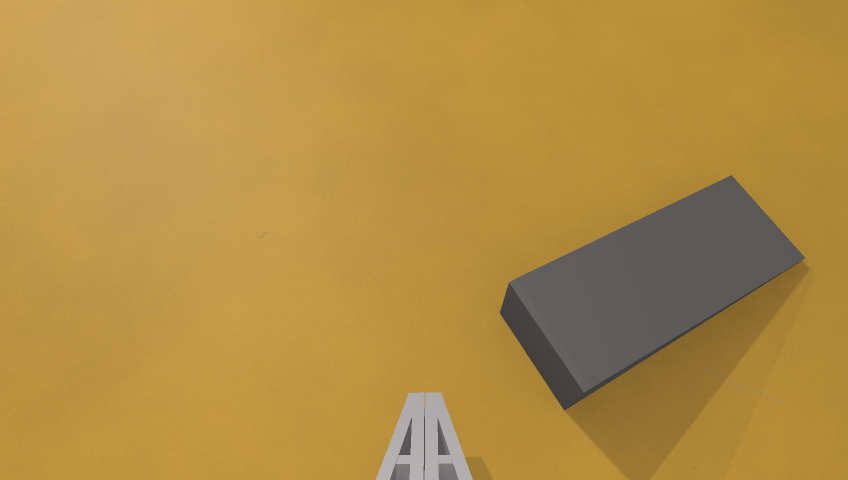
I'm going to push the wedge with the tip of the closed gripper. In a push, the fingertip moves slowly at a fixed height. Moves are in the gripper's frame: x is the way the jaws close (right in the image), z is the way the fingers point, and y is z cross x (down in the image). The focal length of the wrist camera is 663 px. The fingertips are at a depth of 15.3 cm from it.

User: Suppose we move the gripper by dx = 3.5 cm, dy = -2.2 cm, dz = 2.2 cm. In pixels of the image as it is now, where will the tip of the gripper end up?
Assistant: (565, 287)

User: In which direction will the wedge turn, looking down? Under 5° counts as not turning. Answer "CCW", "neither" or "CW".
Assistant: CW
